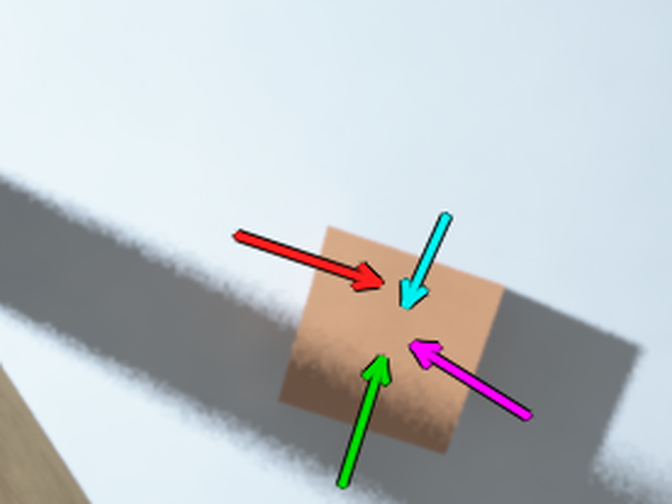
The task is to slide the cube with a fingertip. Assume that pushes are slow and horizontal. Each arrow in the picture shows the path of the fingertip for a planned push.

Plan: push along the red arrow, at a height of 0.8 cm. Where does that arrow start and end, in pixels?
From (238, 235) to (377, 282)

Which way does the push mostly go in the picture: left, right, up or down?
right

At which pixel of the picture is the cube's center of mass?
(392, 335)

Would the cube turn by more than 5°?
Yes
